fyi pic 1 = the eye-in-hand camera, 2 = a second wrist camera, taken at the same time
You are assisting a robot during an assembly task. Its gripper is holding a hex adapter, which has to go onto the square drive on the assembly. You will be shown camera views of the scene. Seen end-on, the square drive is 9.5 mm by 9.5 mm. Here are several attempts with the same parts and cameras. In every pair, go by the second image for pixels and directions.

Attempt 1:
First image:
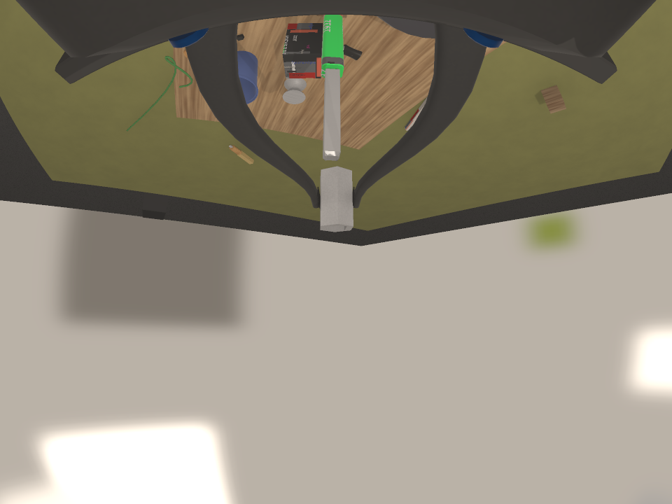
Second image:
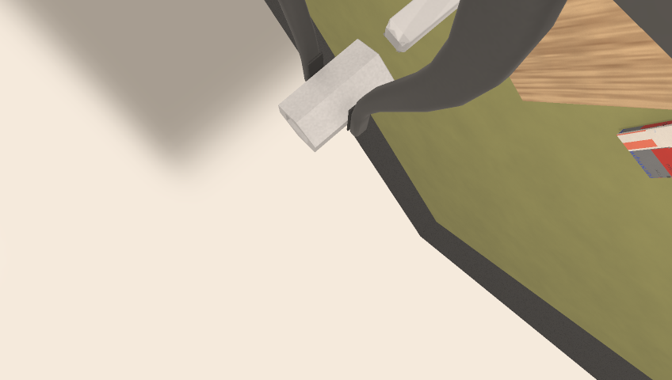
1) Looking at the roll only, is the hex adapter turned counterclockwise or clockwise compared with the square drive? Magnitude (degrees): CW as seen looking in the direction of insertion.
counterclockwise, 0.7°
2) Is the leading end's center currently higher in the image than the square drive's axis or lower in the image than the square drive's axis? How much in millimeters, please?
lower, 2 mm
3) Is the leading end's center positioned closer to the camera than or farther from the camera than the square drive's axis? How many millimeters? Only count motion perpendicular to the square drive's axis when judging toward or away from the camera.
closer, 1 mm
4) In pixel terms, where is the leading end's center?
[374, 64]
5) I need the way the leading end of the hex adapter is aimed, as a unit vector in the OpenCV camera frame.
[0.75, -0.65, 0.09]
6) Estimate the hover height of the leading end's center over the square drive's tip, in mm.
10 mm

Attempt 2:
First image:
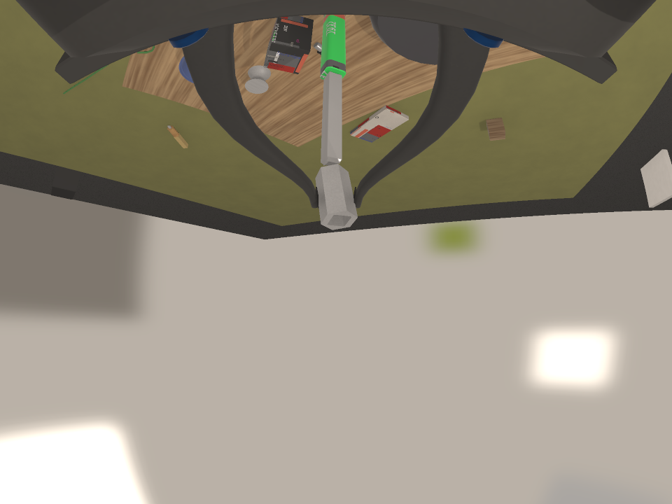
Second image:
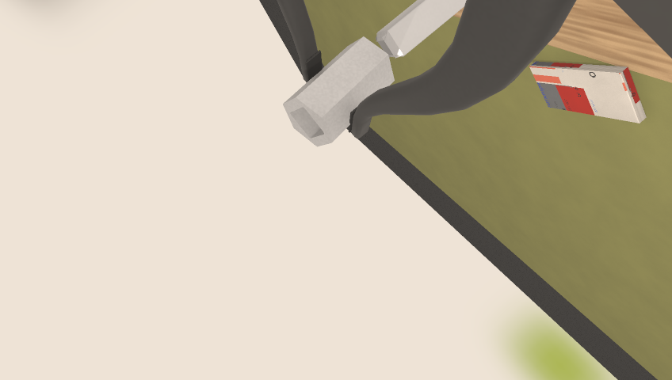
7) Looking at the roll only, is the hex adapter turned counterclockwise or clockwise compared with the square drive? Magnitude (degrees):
counterclockwise, 3.7°
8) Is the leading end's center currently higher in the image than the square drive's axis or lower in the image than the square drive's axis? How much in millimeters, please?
lower, 1 mm
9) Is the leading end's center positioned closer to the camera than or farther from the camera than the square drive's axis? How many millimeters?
farther, 1 mm
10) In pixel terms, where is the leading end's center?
[371, 62]
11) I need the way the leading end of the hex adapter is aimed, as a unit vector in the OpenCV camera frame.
[0.64, -0.67, 0.38]
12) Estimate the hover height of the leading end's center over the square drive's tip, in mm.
6 mm

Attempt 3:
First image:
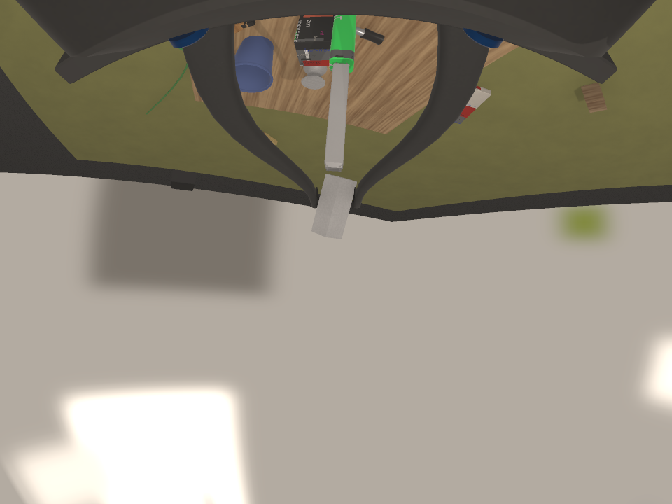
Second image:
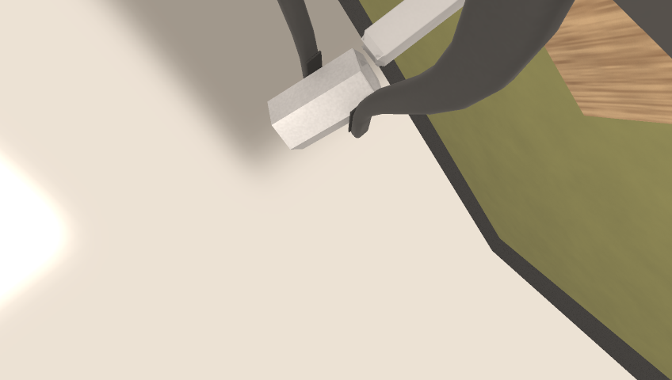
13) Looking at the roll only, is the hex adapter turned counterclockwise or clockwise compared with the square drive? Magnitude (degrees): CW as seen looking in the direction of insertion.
0.0°
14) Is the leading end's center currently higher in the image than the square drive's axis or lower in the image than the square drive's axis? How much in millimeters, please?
lower, 5 mm
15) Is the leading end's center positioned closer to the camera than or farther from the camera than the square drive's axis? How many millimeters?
farther, 2 mm
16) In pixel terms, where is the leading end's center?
[370, 75]
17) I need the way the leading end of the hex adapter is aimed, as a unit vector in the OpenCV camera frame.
[0.83, -0.43, -0.35]
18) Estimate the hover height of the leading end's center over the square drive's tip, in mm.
3 mm

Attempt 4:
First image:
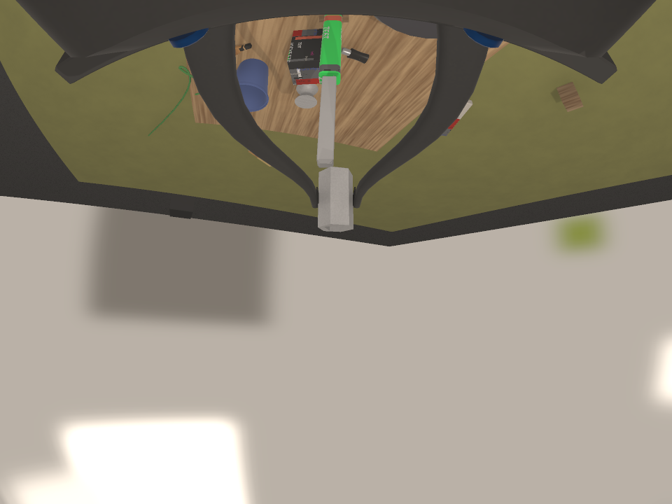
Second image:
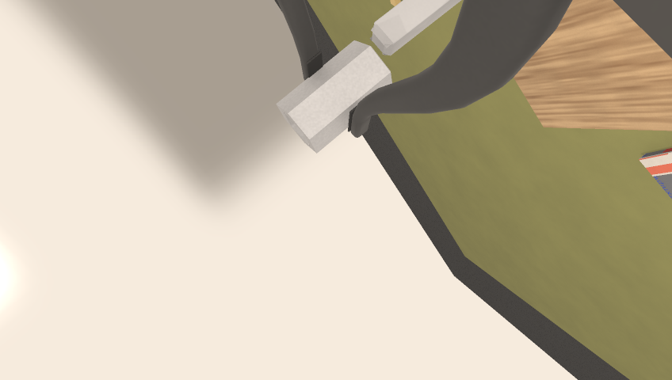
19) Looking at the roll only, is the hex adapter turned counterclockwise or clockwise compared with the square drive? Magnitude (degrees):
counterclockwise, 16.5°
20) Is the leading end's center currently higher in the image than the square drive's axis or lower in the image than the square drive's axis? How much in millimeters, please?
lower, 5 mm
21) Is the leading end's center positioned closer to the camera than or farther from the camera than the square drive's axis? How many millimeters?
closer, 7 mm
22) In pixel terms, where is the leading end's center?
[374, 64]
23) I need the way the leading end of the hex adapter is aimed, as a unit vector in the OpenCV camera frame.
[0.76, -0.64, 0.09]
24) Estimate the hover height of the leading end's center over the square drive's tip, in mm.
7 mm

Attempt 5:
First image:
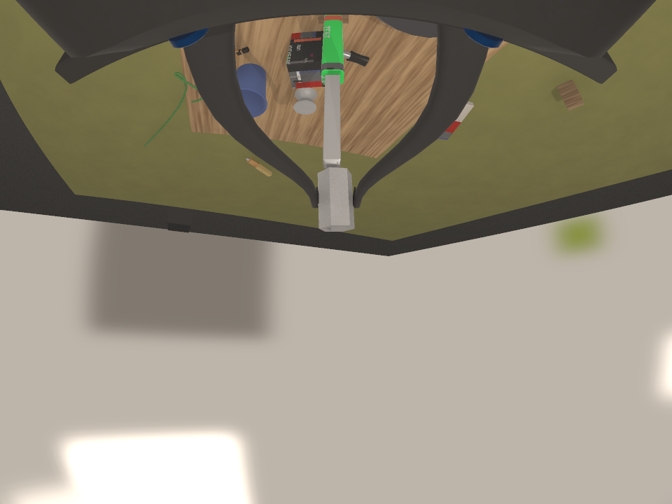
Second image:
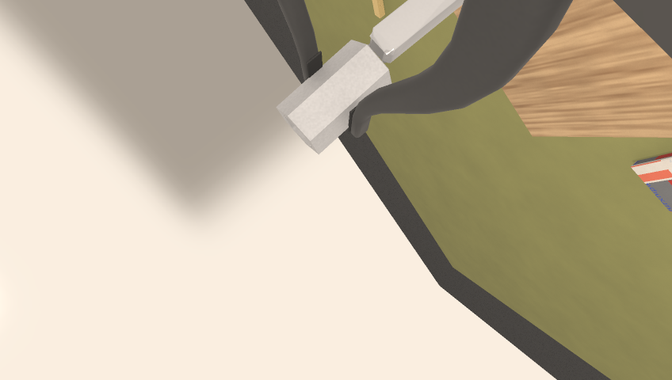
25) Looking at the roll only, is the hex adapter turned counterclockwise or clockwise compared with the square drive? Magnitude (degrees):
counterclockwise, 17.8°
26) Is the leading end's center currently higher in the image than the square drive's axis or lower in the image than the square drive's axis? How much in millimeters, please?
lower, 2 mm
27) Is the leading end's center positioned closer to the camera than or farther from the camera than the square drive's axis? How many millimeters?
farther, 2 mm
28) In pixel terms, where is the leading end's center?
[372, 63]
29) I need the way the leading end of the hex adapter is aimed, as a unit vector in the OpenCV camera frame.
[0.73, -0.68, 0.07]
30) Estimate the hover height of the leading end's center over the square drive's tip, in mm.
3 mm

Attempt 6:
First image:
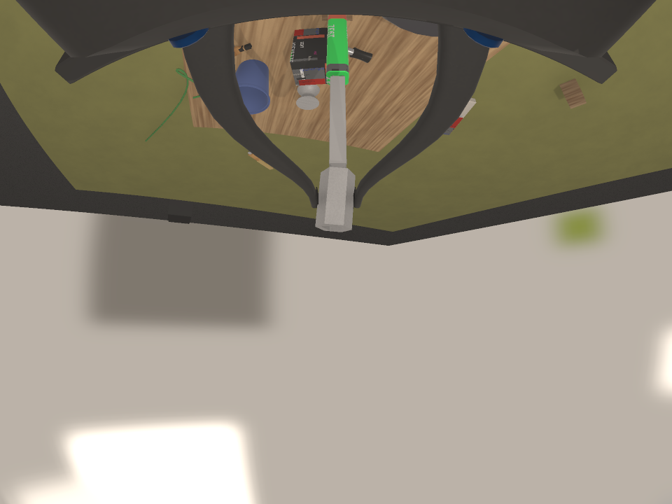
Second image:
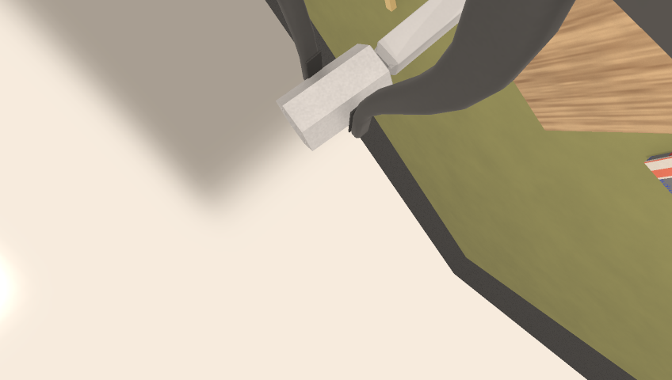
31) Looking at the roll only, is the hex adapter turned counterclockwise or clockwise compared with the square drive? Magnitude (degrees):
counterclockwise, 27.6°
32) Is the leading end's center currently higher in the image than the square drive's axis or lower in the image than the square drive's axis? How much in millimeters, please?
0 mm
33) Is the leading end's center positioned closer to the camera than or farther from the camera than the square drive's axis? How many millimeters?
0 mm
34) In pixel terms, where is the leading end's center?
[376, 67]
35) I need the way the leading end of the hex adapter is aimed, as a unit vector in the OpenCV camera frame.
[0.81, -0.58, 0.08]
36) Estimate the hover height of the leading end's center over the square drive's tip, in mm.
2 mm
